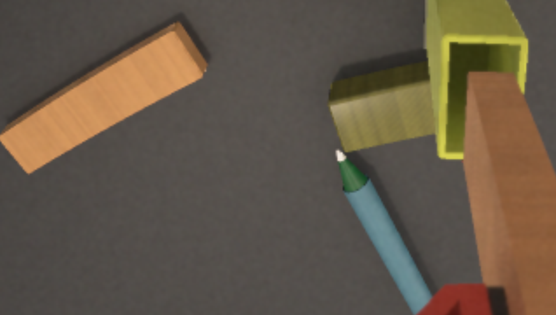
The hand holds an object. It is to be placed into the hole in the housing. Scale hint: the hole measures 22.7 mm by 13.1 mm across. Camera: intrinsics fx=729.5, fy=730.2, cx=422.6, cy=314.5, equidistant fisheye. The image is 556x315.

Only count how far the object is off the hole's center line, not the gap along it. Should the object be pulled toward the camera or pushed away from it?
pushed

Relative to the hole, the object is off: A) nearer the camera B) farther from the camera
A

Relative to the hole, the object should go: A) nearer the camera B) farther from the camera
B
